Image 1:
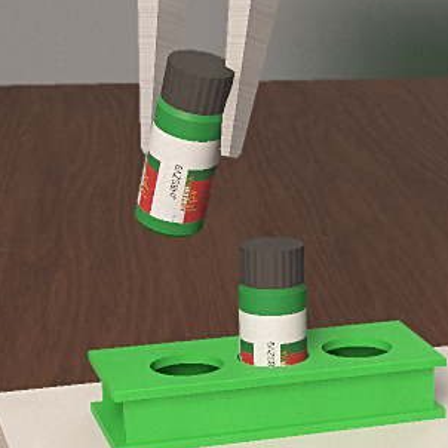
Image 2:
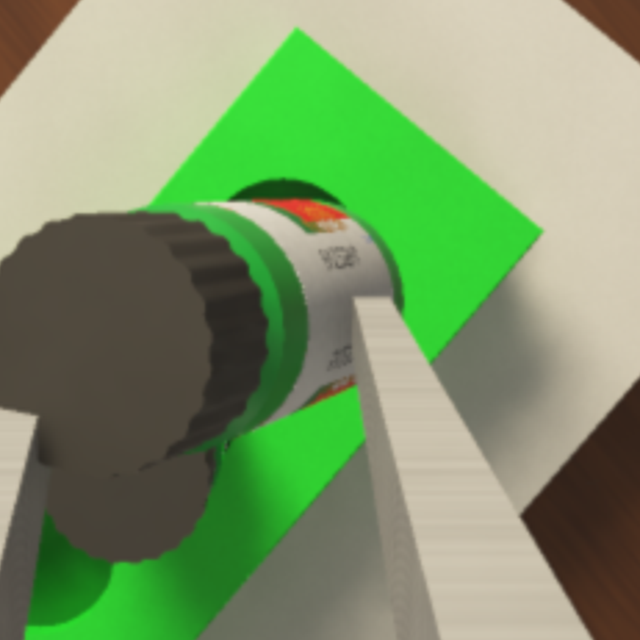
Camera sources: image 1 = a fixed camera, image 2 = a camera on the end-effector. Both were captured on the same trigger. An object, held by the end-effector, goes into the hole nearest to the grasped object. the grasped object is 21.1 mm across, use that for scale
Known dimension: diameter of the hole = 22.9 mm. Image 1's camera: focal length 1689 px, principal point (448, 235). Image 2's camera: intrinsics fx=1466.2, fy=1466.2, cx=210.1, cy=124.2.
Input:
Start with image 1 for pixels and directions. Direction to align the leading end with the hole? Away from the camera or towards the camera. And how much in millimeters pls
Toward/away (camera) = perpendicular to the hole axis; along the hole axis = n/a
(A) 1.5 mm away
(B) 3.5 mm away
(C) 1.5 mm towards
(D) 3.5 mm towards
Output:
C

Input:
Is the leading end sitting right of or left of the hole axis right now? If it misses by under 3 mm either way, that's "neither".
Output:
Left

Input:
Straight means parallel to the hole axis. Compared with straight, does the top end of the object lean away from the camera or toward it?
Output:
toward

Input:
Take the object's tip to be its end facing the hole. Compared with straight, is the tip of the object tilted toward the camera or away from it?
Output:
The tip is tilted 15° away from the camera.

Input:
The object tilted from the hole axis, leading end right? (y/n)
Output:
No

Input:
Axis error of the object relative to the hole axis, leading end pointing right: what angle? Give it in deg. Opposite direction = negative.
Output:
-12
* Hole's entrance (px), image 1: (187, 364)
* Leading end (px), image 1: (168, 223)
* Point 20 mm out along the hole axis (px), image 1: (185, 302)
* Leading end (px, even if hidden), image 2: (315, 296)
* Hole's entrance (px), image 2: (283, 259)
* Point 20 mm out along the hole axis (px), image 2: (279, 278)
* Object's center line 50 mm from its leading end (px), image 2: (112, 340)
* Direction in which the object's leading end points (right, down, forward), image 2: [0.38, 0.04, 0.92]
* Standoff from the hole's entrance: 44.8 mm
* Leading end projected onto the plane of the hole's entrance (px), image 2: (314, 248)
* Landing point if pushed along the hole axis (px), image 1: (172, 363)
